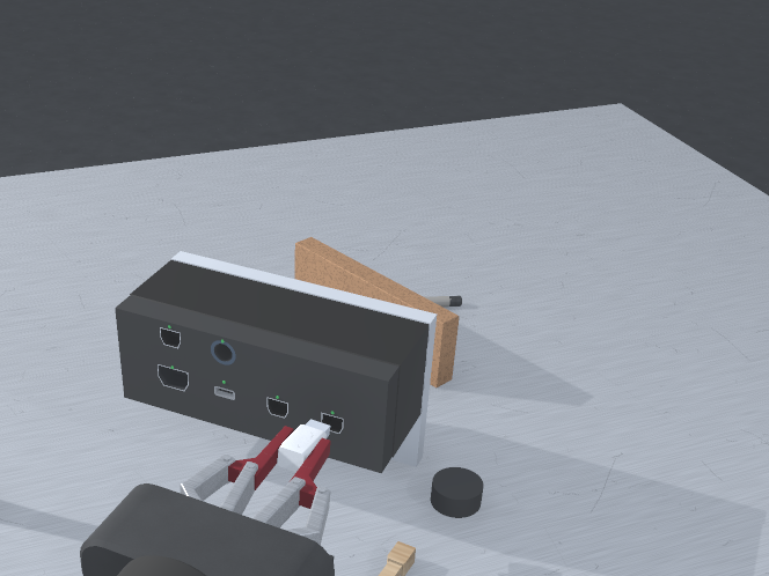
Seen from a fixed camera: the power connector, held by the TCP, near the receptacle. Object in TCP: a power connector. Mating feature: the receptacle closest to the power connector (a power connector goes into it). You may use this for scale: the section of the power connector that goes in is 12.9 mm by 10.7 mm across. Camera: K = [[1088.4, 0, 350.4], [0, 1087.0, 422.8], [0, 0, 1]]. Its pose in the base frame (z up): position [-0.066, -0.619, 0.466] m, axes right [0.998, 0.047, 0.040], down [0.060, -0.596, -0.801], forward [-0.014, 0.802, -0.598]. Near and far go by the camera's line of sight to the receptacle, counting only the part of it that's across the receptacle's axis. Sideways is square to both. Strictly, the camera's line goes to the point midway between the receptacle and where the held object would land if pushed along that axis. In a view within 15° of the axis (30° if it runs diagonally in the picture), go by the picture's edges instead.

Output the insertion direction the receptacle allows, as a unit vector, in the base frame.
[0.34, 0.94, 0.00]

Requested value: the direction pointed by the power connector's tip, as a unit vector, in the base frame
[0.35, 0.93, -0.13]

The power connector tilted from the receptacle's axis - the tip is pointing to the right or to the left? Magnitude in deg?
right, 4°

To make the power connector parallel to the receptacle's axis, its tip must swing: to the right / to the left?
left

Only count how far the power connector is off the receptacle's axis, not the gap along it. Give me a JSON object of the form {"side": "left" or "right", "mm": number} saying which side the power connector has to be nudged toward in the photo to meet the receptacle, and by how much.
{"side": "right", "mm": 3.7}

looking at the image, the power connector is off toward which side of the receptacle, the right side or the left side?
the left side

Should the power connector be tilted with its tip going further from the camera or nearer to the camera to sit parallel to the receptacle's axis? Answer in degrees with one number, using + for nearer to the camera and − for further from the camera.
7

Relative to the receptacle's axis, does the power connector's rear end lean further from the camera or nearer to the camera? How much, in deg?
nearer, 7°

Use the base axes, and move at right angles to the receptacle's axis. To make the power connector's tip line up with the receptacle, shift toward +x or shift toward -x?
+x

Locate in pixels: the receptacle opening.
(332, 423)

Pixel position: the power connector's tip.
(319, 429)

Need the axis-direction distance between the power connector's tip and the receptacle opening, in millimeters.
11.0 mm

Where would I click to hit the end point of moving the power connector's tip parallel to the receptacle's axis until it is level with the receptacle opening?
(327, 420)

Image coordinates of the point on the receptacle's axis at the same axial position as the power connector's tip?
(324, 433)

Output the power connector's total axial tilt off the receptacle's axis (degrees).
8°
